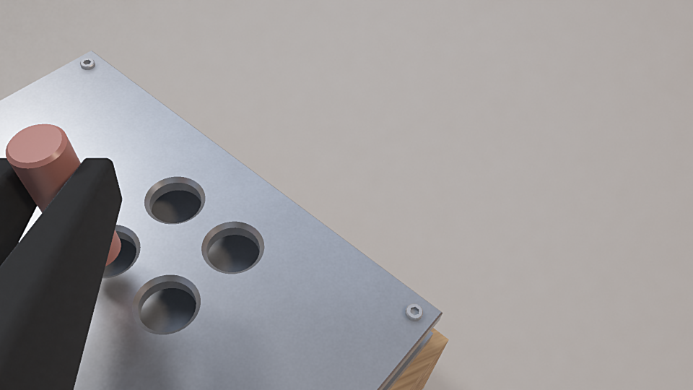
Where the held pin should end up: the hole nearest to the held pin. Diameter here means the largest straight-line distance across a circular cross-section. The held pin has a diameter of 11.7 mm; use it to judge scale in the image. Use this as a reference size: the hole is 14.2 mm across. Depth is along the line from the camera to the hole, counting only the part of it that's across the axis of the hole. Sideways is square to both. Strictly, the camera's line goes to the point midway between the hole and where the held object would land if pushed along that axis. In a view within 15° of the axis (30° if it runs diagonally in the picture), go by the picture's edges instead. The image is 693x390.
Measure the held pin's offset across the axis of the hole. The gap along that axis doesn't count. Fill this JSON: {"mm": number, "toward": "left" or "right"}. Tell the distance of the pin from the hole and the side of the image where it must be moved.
{"mm": 2, "toward": "right"}

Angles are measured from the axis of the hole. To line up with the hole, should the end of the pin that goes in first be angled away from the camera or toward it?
away

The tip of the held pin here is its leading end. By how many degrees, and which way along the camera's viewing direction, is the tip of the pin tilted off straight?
2.6° toward the camera

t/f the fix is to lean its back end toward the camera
true

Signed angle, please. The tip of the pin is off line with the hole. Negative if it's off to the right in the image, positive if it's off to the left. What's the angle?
-4.6°

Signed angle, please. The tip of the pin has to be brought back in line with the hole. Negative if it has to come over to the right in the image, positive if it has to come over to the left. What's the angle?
4.6°

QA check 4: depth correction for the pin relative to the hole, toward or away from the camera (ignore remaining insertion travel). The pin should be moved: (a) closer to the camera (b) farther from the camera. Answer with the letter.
b
